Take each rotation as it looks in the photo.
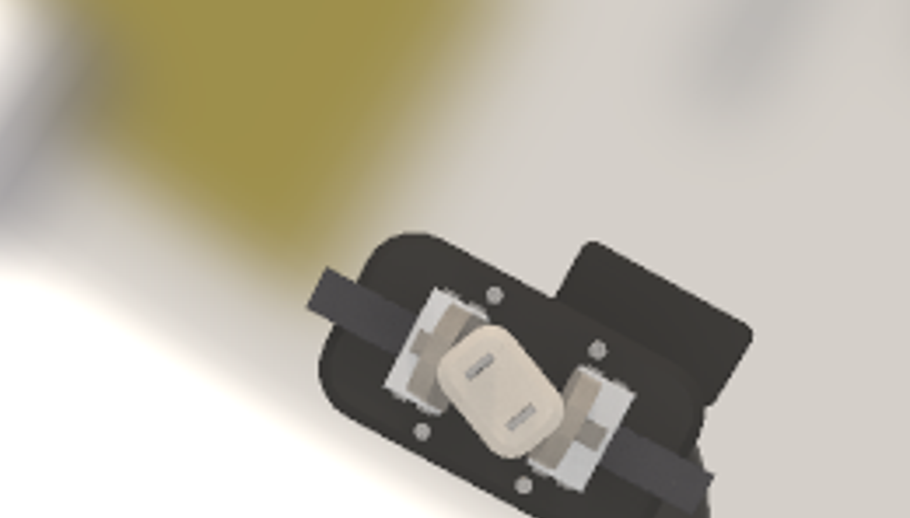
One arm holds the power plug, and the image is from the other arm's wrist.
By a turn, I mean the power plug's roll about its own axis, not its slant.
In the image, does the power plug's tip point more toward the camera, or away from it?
Toward

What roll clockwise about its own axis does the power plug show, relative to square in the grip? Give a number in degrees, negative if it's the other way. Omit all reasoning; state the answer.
22

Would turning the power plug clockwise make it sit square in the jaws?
No
